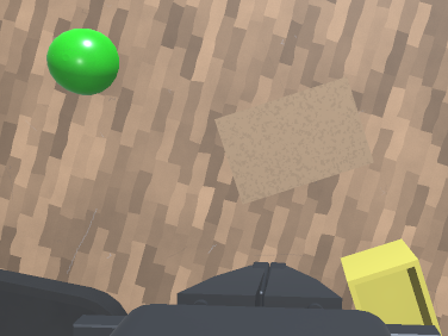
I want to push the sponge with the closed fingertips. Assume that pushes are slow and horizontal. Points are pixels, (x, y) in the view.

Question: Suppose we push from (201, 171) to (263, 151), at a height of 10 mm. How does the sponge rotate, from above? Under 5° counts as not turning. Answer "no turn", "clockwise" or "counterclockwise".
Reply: no turn
